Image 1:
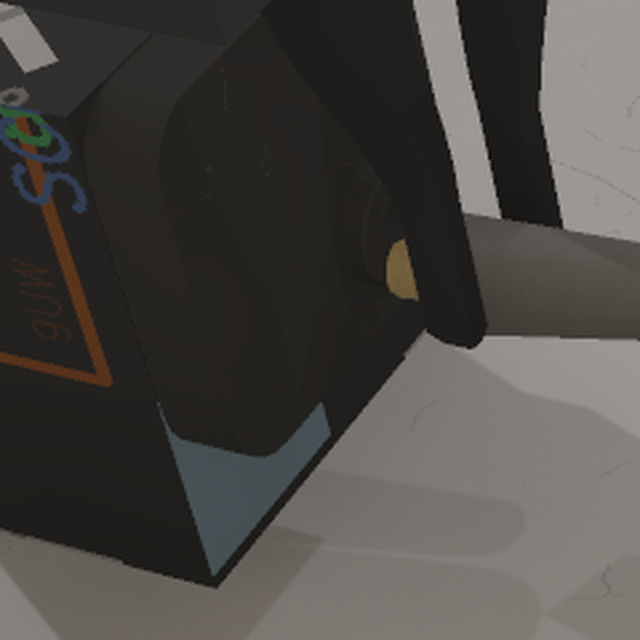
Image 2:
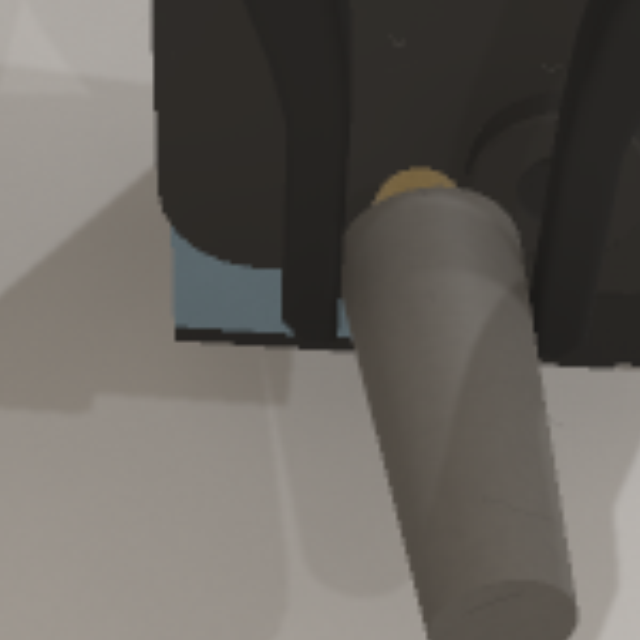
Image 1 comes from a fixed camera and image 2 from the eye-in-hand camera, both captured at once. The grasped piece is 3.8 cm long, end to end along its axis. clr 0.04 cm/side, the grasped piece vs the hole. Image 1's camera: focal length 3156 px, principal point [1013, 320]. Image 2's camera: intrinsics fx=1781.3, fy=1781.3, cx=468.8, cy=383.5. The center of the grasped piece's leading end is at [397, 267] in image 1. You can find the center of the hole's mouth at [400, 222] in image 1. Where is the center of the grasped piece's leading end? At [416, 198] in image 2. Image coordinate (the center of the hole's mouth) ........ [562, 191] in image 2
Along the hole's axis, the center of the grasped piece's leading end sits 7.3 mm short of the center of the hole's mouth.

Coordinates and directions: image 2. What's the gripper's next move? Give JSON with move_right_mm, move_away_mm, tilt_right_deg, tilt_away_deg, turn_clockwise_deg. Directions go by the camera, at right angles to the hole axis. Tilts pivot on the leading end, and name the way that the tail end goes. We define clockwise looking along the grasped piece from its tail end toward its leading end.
{"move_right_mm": 10.9, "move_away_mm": 5.7, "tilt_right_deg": -9, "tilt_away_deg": -1, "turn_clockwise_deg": 0}
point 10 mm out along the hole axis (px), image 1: [479, 239]
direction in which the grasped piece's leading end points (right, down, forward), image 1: [-0.97, -0.10, 0.22]
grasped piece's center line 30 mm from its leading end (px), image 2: [481, 517]
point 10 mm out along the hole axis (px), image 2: [568, 278]
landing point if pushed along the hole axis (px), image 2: [417, 135]
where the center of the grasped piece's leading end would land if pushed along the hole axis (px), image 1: [338, 254]
